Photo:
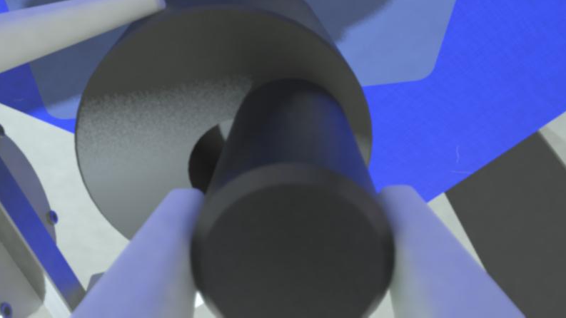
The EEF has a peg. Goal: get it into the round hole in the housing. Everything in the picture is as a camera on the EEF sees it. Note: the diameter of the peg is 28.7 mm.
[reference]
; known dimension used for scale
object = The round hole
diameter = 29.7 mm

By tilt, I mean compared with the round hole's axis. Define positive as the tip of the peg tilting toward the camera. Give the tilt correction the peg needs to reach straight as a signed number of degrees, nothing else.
8.4
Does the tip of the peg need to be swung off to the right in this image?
No.
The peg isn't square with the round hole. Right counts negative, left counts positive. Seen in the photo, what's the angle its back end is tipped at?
4.5°
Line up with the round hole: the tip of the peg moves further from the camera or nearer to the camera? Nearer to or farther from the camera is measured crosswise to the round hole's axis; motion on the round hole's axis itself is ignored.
further
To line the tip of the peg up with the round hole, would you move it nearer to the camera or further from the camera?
further
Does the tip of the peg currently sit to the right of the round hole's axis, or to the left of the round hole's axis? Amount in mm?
12.6 mm right
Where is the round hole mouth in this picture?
(245, 169)
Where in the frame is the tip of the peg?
(290, 133)
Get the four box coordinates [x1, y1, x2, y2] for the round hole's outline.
[187, 117, 301, 217]
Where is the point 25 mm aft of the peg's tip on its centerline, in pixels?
(291, 169)
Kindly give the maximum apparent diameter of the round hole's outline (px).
113
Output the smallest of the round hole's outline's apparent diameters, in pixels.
99
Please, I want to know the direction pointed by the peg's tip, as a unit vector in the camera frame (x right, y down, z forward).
[0.01, -0.26, 0.96]
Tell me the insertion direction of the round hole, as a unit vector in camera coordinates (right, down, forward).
[-0.09, -0.39, 0.92]
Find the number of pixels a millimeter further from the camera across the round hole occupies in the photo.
3.4
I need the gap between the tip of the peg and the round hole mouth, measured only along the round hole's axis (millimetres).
4.1
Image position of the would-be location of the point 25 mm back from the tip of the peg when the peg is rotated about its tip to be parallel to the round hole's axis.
(302, 184)
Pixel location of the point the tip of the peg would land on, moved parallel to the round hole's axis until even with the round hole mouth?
(289, 126)
